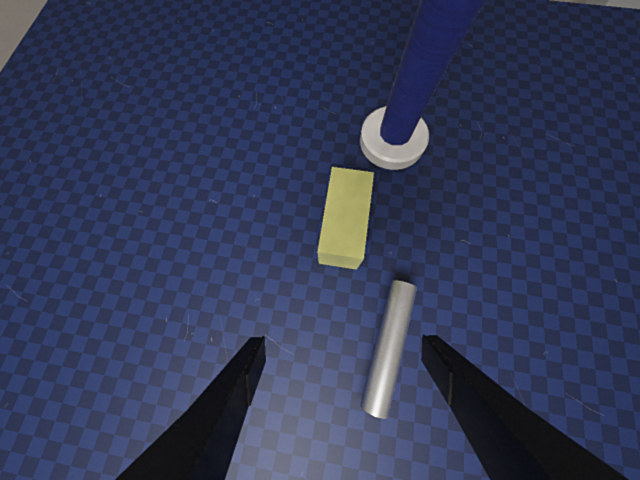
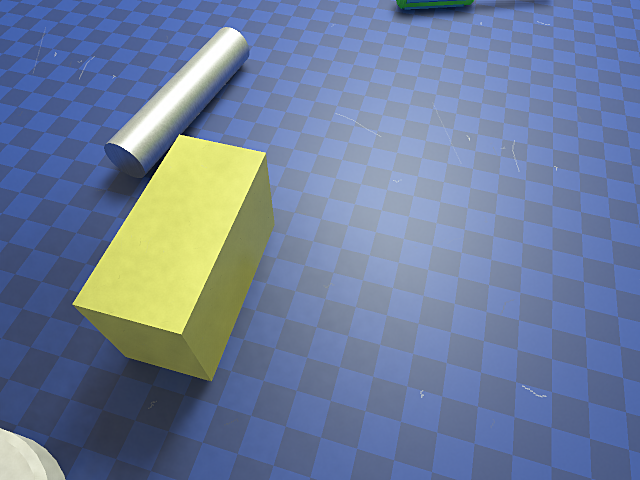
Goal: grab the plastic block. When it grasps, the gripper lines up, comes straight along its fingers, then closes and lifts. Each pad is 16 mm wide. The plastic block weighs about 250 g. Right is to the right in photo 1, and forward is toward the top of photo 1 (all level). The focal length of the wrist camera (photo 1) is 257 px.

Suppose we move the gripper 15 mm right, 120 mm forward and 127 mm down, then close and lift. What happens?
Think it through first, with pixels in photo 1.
Open fingertips: [307, 224] and [383, 223]
Their height above the table: 26 mm
Way in: clear.
The fingers overlap it by 42 mm from their tips.
Width at the pads: 49 mm
Once gripped, the pads press on it about 5° from head-on.
Weight: about 250 g
Center of mass: [344, 220]
The pads can hold that.
Answer: It's held firmly, and lifts cleanly.

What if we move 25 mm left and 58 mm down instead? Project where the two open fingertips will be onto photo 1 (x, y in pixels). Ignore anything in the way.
[250, 339] and [362, 338]

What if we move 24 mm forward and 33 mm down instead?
[278, 307] and [401, 306]

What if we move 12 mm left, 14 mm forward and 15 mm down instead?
[252, 322] and [391, 320]

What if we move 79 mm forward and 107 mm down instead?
[292, 255] and [376, 254]
